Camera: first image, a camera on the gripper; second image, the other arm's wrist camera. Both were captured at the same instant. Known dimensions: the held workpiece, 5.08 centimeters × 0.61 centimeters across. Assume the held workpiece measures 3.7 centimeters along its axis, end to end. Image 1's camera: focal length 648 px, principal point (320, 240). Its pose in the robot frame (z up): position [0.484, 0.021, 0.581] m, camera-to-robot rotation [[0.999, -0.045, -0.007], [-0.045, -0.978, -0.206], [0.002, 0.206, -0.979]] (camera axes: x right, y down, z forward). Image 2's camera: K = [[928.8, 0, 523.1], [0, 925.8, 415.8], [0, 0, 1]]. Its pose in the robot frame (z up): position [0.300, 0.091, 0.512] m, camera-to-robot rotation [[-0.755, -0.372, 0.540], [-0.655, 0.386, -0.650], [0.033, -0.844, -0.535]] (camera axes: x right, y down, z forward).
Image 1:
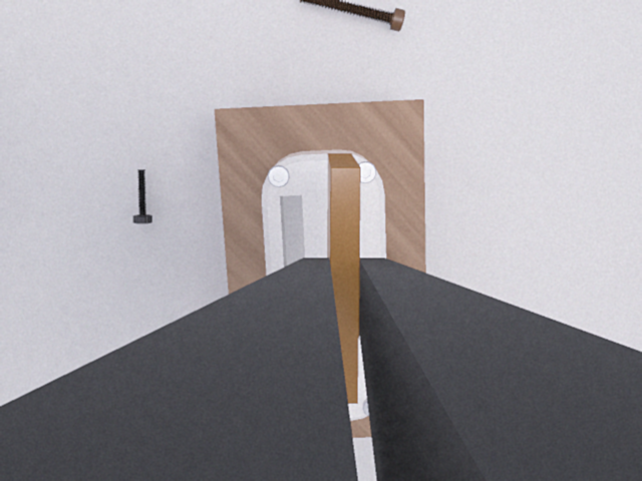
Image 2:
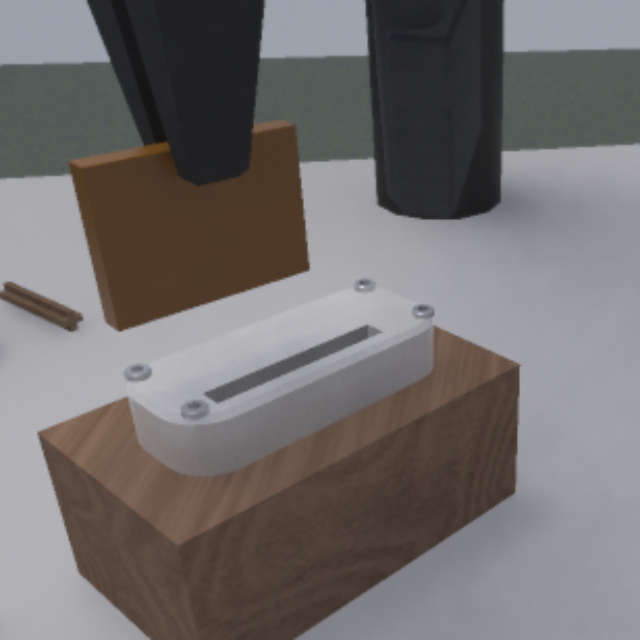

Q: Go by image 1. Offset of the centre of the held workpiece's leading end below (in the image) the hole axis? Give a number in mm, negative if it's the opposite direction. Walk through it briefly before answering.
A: Leading end at (338, 250), hole at (295, 281)
Gap along the axis ≈ 18.1 mm
Pushed straight in, it lands at (336, 236)
Its miss has a component of 44.9 px toward the top of the picture
Scale that way ≈ 3.33 px/mm
Offset = 44.9 / 3.33 = 13.5 mm
=> -13.5

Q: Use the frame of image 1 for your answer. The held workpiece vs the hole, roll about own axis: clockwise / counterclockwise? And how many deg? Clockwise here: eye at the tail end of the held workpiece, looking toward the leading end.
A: 3° clockwise

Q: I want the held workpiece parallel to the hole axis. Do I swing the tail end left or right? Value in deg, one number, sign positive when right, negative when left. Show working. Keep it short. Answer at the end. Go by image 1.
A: Leading end at (338, 250)
30 mm back along its center line: (343, 281)
If it were straight, that would be at (342, 281)
The difference has a component of 0.6 px right
At about 4.62 px/mm, that's 0.6 / 4.62 = 0.1 mm
Its tail end leans asin(0.1 / 30) = 0° that way
=> 0
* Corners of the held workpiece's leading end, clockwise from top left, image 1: (327, 153), (351, 153), (349, 342), (326, 342)
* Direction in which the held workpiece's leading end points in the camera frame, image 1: [-0.01, -0.21, 0.98]
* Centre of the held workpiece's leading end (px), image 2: (214, 295)
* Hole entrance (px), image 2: (298, 360)
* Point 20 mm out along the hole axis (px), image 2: (290, 288)
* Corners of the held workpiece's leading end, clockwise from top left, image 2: (105, 323), (295, 263), (309, 270), (118, 332)
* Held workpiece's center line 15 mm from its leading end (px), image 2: (204, 236)
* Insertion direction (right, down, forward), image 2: [-0.03, 0.84, 0.53]
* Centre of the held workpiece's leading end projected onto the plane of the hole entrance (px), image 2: (224, 361)

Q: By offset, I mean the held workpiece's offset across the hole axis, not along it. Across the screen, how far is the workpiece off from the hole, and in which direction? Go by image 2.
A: 17.7 mm to the left

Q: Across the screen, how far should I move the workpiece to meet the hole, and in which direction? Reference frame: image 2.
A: 17.7 mm to the right
